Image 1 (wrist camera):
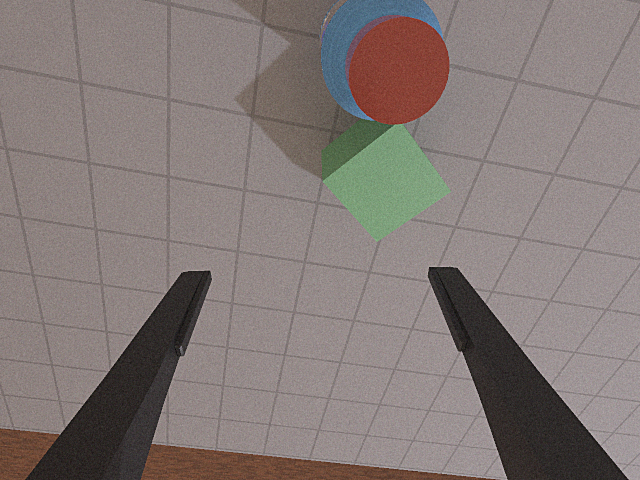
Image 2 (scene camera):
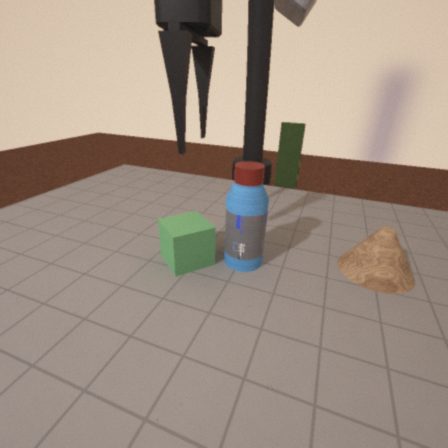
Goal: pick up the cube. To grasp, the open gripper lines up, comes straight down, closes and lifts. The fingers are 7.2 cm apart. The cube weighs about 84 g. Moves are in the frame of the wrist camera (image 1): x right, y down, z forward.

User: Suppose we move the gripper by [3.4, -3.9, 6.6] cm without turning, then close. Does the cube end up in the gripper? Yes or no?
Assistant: Yes

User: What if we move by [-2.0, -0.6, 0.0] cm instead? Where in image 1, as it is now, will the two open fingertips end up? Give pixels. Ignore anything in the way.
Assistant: [150, 255] and [366, 252]

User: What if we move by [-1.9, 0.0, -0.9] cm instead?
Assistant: [141, 277] and [373, 273]
